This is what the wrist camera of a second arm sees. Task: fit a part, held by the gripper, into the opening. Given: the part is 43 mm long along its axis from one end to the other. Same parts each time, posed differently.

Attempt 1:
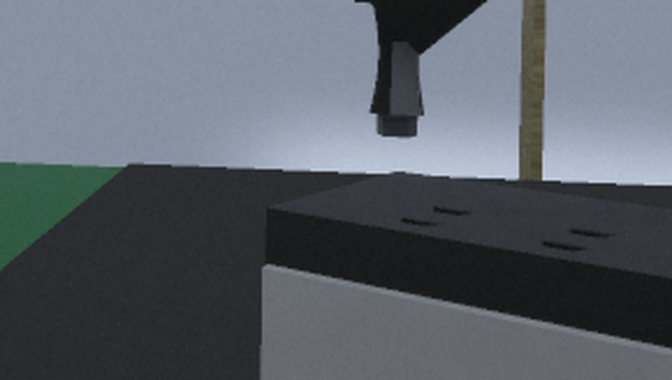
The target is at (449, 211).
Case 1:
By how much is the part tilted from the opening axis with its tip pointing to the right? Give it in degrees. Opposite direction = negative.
-1

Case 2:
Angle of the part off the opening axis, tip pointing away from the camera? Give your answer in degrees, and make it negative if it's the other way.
-1
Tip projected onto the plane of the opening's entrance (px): (395, 209)

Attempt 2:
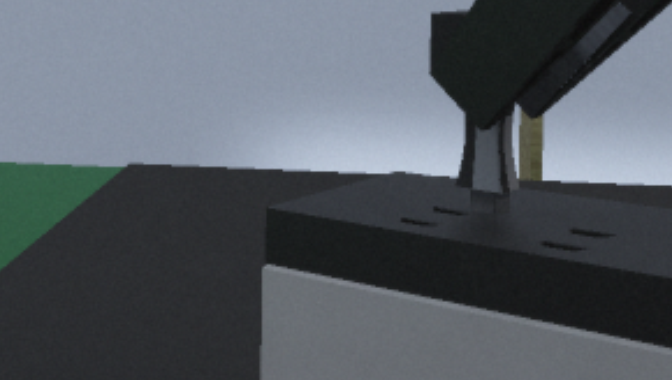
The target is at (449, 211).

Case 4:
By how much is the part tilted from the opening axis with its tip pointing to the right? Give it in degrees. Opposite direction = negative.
0

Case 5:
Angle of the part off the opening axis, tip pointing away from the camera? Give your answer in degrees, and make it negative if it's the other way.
0
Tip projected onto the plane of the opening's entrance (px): (486, 215)

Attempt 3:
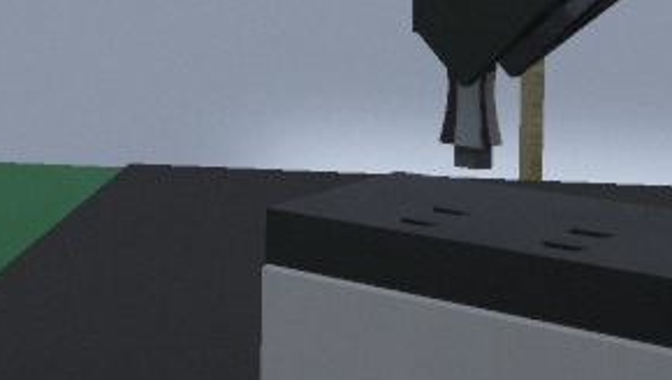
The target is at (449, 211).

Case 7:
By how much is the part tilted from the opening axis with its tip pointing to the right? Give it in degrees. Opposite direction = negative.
0

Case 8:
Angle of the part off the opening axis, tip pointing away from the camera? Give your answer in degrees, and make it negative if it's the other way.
0
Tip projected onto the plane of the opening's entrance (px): (469, 212)

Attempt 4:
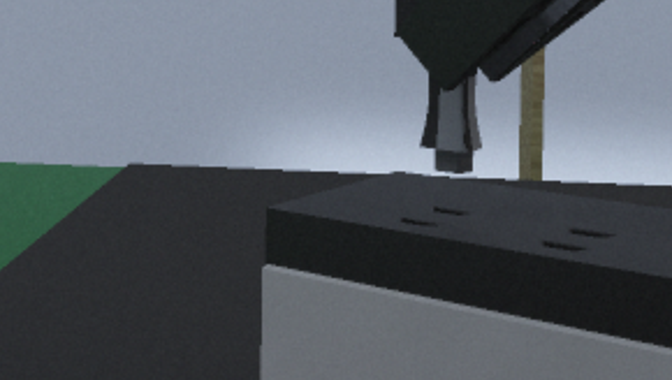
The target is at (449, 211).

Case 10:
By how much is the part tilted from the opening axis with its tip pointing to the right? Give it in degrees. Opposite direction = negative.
0

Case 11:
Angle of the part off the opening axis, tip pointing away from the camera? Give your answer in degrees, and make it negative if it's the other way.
0
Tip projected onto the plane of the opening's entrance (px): (449, 211)

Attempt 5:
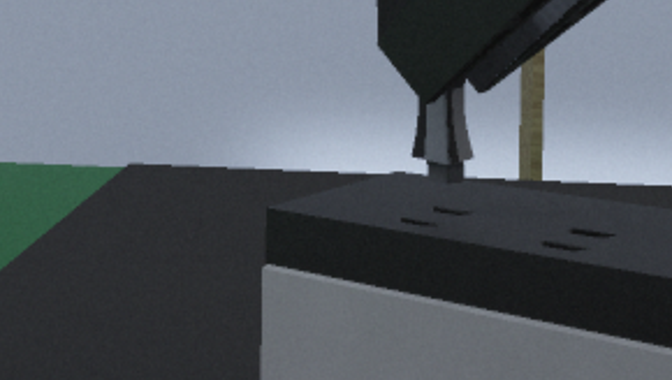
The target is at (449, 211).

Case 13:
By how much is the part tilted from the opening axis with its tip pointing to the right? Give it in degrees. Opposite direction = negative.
3

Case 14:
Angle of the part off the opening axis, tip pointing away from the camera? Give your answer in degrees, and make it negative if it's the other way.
5
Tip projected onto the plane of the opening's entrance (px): (442, 210)

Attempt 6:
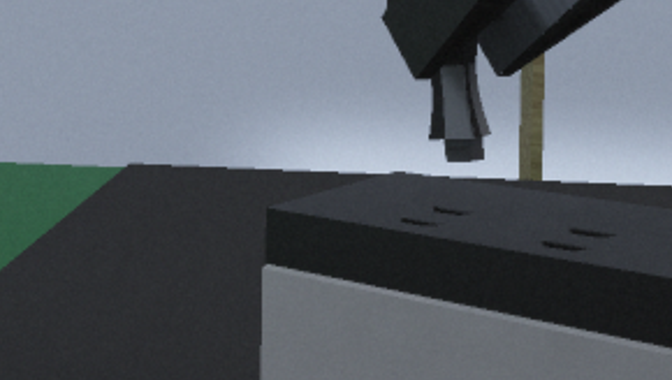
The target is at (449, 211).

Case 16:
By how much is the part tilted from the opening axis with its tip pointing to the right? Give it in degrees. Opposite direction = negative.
7

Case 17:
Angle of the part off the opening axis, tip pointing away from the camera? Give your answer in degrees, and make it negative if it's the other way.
-3
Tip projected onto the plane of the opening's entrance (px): (461, 212)

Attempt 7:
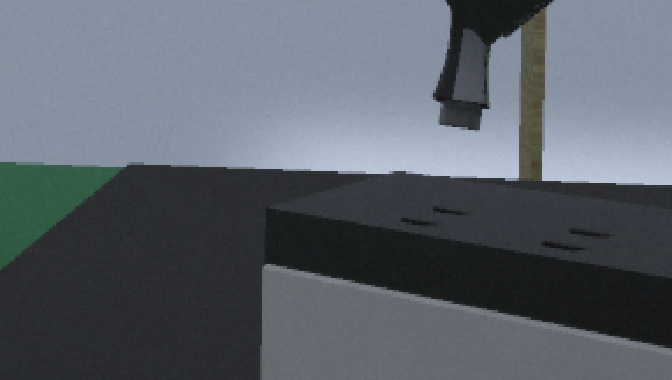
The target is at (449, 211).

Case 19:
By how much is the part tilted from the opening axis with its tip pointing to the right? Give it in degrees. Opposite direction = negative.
-7

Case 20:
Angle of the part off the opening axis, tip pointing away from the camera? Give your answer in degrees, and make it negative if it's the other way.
-15
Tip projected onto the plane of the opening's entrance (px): (455, 213)

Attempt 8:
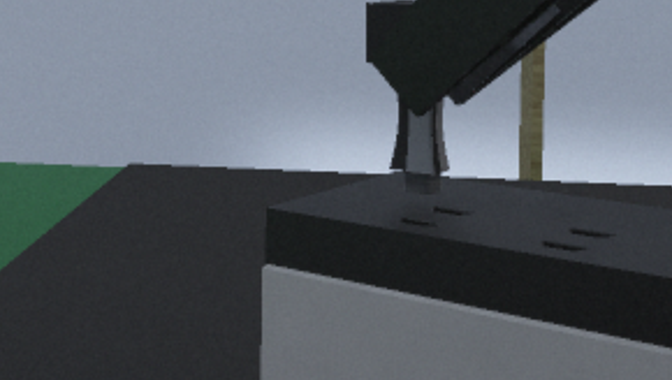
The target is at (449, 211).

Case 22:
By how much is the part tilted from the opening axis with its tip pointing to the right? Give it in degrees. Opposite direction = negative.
0

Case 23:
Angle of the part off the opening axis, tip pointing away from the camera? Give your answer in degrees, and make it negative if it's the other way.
0
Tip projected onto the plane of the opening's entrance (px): (418, 202)
